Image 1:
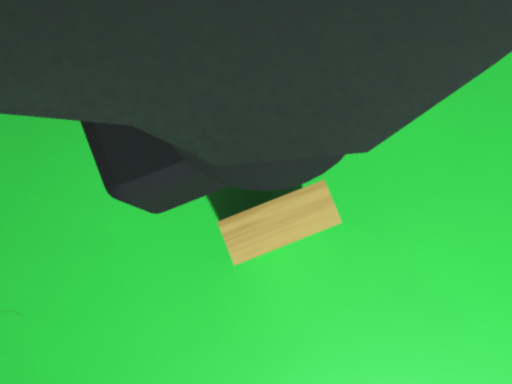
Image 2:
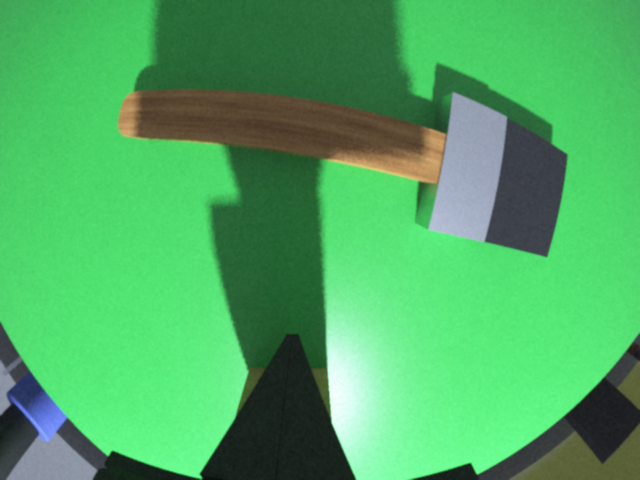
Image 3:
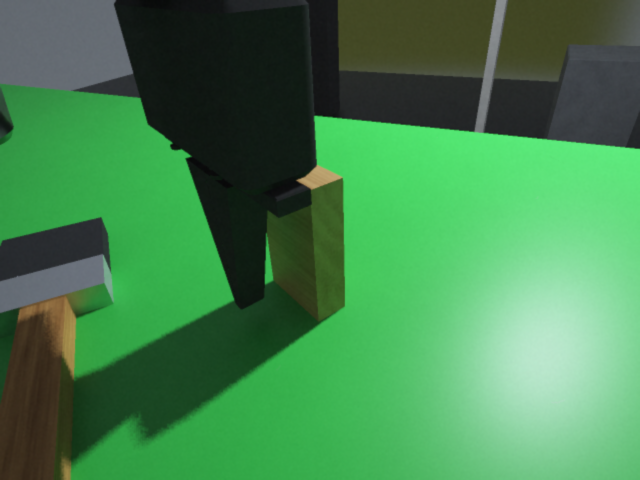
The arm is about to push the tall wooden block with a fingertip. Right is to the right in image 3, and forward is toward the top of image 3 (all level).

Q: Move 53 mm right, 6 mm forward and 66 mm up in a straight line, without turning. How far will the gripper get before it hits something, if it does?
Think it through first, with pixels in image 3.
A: Path of the gripper's tip: [250, 302] to [372, 149]
Height above the table: 7 mm to 73 mm
After 24 mm, a finger hits the tall wooden block at [270, 167].
Answer: About 24 mm
